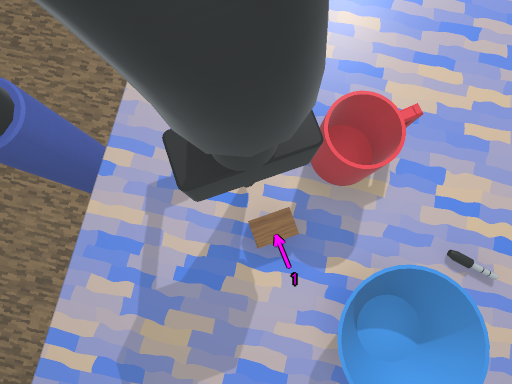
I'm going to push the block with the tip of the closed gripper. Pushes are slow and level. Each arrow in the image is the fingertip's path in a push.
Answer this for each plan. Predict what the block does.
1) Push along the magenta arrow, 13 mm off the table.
It slides along with almost no turn.
